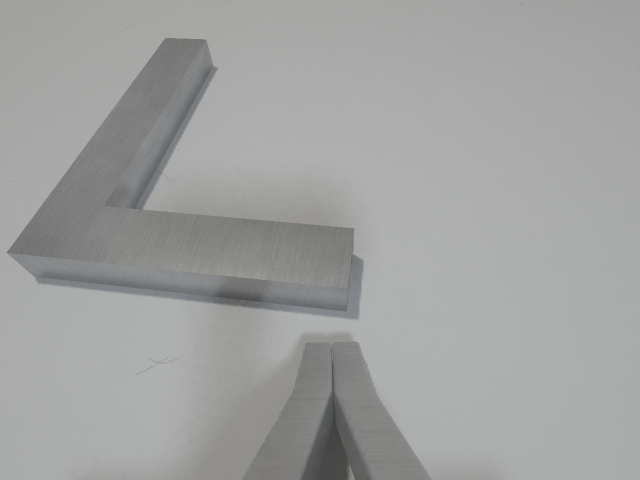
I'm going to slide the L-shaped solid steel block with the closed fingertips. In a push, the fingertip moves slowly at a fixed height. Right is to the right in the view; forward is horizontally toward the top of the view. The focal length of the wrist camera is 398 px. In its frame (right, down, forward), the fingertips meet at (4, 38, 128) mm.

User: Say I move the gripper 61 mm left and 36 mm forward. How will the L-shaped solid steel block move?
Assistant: It slides along with almost no turn.

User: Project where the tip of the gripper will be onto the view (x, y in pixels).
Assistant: (169, 267)
